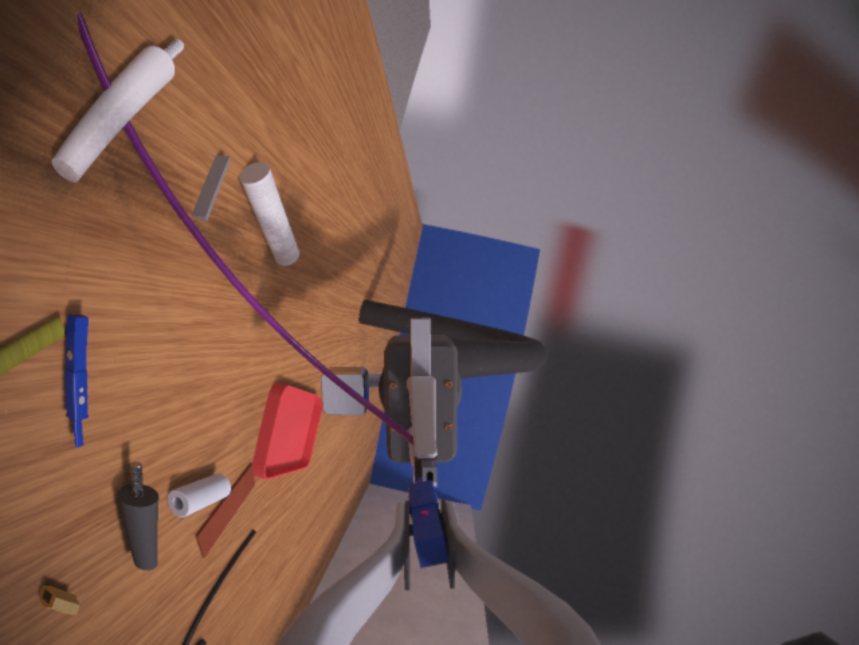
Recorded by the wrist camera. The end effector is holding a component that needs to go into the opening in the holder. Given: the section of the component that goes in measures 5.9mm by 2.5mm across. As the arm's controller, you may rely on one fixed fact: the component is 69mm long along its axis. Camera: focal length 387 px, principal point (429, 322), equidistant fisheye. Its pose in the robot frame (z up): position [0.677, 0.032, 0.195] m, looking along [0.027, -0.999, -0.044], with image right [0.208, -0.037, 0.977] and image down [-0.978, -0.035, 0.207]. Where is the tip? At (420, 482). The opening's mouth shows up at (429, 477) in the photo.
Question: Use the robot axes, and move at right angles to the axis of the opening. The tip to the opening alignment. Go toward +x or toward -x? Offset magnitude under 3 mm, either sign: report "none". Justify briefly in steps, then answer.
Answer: Move to the right ≈ 4.3 mm, along [0.28, -0.08, 0.96]
Move further from the camera ≈ 2.6 mm, along [-0.96, -0.02, 0.28]
x: 4.3 × 0.28 + 2.6 × -0.96 = -1.3 mm
Answer: none
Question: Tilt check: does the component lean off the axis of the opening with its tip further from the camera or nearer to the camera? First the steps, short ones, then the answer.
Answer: If it were straight, the component would be seen about 23° from end-on
It's seen about 17° from end-on
Its rear end leans 23 - 17 = 6° nearer to the camera, so its tip points further from the camera
Answer: further
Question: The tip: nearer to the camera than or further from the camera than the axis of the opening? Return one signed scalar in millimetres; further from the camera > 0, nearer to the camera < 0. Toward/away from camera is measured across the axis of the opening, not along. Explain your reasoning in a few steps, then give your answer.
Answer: Tip at (420, 482), opening at (429, 477)
Gap along the axis ≈ 11.8 mm
Pushed straight in, it lands at (420, 473)
Its miss has a component of 5.0 px nearer to the camera
Scale that way ≈ 1.94 px/mm
Offset = 5.0 / 1.94 = 2.6 mm
Answer: -2.6
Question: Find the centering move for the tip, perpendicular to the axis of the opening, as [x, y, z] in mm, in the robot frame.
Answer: [-1.3, -0.4, 4.8]
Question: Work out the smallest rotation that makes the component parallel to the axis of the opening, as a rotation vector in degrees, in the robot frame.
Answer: [0, 0, 6]
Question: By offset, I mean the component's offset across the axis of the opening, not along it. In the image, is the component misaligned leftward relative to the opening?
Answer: Yes
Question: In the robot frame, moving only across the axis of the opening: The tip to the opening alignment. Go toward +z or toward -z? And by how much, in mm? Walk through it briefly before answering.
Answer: Move to the right ≈ 4.3 mm, along [0.28, -0.08, 0.96]
Move further from the camera ≈ 2.6 mm, along [-0.96, -0.02, 0.28]
z: 4.3 × 0.96 + 2.6 × 0.28 = 4.9 mm
Answer: +z, 4.9 mm
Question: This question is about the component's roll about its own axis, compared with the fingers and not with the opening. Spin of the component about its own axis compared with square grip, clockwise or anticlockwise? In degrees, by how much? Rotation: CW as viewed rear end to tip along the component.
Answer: Unclear from this view: somewhere between 14° clockwise and 14° anticlockwise. I'd look again from closer, or from another side.
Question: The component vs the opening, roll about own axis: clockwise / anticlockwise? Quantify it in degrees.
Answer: Unclear from this view: probably between 9° clockwise and 19° anticlockwise. I'd look again from closer, or from another side.
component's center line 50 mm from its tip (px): (427, 526)
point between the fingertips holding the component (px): (425, 514)
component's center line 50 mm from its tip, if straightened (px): (423, 540)
